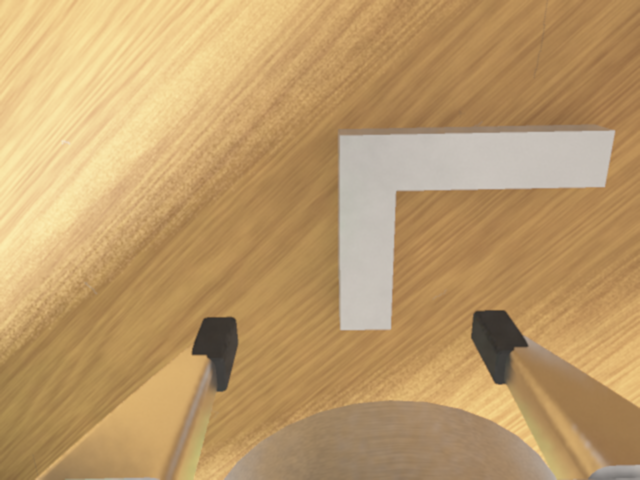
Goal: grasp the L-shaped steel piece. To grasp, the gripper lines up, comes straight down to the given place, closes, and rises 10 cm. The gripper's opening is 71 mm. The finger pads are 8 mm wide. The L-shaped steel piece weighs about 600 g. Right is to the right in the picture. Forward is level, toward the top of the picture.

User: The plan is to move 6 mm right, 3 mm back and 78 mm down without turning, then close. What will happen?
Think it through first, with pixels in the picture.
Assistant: Open fingertips: (276, 245) and (435, 241)
Their height above the table: 21 mm
Way in: clear.
Between the pads: nothing. They close 4 mm short of it.
Answer: The fingers miss it, and close on air.

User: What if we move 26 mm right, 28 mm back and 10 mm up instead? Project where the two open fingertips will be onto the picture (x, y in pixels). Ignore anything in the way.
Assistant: (323, 427) and (555, 421)

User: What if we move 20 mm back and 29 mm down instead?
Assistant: (251, 338) and (443, 333)
